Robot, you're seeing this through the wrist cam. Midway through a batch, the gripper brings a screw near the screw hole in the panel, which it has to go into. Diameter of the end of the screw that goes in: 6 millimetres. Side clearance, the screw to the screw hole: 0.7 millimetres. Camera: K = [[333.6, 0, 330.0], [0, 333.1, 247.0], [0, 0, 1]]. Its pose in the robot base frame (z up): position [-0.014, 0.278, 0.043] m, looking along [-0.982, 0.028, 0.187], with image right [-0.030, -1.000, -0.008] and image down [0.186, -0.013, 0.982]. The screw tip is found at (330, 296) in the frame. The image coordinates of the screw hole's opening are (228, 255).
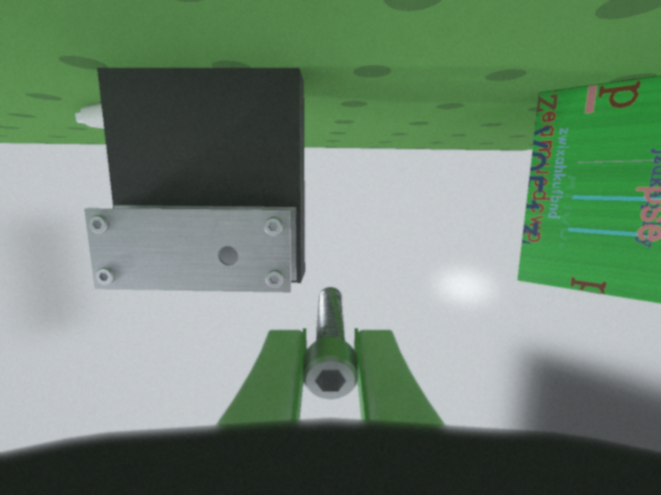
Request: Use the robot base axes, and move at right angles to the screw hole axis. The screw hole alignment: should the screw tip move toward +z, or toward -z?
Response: -z
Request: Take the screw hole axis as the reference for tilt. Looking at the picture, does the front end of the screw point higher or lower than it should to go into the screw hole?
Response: higher
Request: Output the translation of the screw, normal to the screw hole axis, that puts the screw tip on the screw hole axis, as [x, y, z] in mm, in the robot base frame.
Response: [0.0, 38.1, -1.5]
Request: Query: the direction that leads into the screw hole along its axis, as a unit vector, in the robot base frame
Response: [-1.00, 0.00, 0.00]
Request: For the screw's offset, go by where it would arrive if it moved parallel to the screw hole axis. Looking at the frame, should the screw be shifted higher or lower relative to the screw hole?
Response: Higher
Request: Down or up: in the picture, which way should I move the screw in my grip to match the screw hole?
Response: up
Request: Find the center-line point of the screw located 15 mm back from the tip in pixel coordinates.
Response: (330, 333)
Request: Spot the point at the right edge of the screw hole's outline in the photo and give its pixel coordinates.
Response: (238, 255)
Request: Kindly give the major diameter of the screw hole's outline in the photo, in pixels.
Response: 21
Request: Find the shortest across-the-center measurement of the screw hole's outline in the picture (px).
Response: 19
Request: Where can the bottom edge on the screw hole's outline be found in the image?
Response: (228, 265)
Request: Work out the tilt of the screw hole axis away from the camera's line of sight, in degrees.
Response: 22.3
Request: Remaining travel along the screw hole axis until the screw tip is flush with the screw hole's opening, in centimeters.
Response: 3.81 cm
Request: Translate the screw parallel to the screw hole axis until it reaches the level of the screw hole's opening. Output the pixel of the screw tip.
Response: (333, 261)
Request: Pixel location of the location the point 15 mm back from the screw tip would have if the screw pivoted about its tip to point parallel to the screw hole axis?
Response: (328, 321)
